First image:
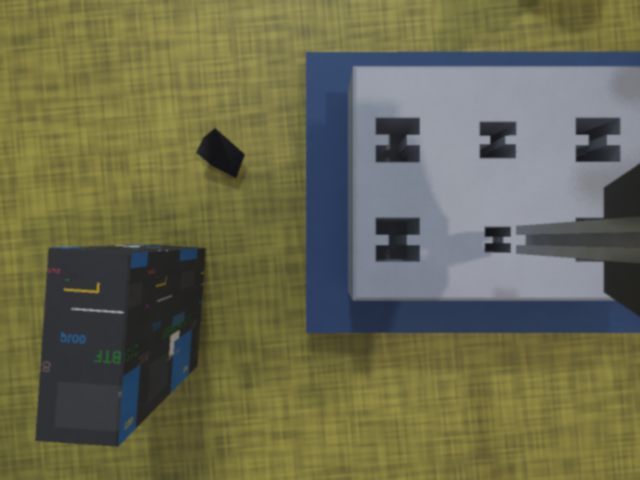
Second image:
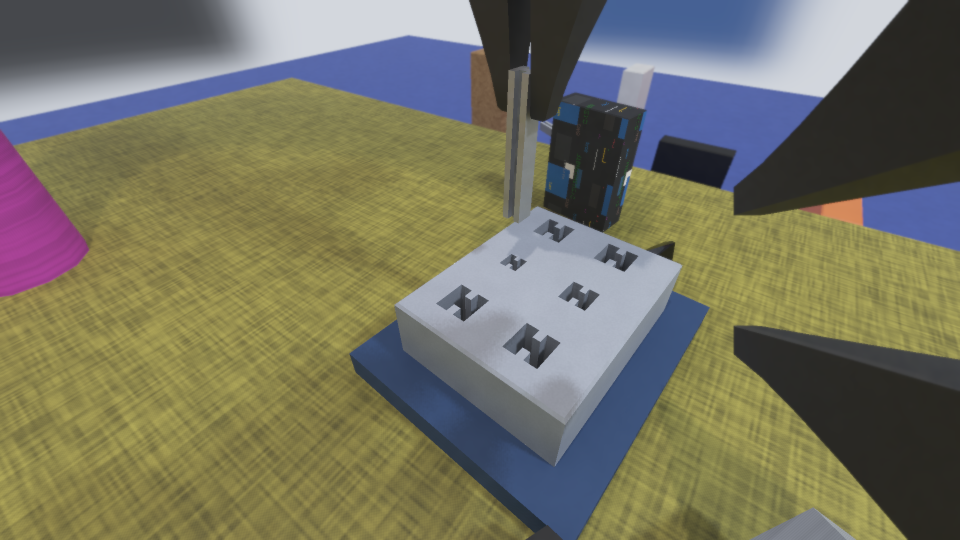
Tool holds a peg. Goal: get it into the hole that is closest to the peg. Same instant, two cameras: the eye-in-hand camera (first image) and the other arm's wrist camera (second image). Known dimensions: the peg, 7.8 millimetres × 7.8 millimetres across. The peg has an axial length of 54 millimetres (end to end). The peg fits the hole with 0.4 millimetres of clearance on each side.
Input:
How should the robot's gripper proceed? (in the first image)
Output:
It's lined up and straight, so guide it straight in.
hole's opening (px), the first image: (497, 239)
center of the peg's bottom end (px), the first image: (530, 239)
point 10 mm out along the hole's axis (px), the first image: (510, 239)
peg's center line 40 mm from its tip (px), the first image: (627, 239)
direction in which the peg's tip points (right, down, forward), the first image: [0.01, 0.00, 1.00]
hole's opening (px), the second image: (513, 262)
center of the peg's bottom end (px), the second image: (516, 215)
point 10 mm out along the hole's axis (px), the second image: (514, 243)
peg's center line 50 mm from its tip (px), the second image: (525, 82)
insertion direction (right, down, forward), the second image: [0.00, 0.77, 0.64]
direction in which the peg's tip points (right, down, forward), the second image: [-0.01, 0.77, 0.64]
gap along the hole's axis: 23.6 mm
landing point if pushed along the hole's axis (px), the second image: (513, 262)
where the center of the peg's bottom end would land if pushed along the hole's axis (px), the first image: (497, 239)
